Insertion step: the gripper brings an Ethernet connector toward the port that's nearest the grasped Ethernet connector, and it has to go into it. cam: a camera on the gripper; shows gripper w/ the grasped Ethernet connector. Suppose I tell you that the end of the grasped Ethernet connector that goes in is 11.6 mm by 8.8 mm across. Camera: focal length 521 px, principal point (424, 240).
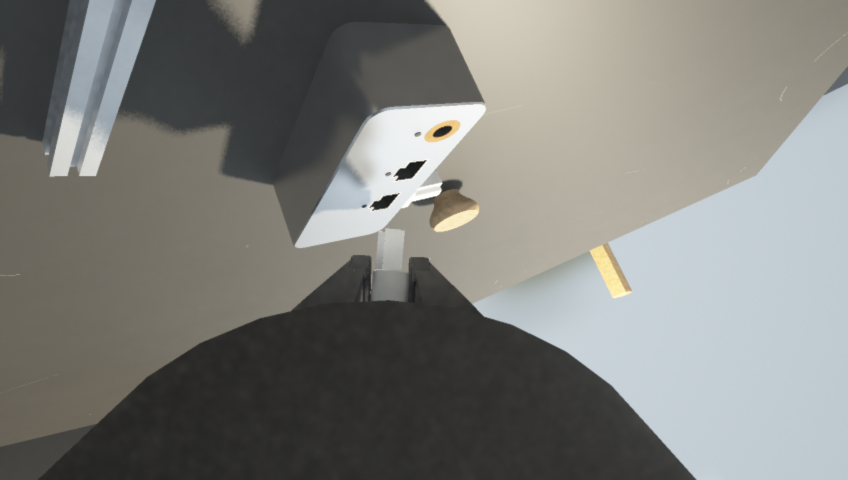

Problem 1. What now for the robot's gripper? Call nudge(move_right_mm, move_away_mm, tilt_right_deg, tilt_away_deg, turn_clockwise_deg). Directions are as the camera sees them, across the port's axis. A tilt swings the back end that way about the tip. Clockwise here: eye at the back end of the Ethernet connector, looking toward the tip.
nudge(1.3, -0.7, 25, 5, 21)
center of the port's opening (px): (385, 202)
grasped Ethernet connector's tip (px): (394, 234)
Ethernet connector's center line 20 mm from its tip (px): (389, 289)
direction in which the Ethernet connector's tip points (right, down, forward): [0.06, -0.95, 0.32]
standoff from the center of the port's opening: 12.2 mm
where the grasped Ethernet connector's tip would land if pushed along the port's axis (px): (382, 204)
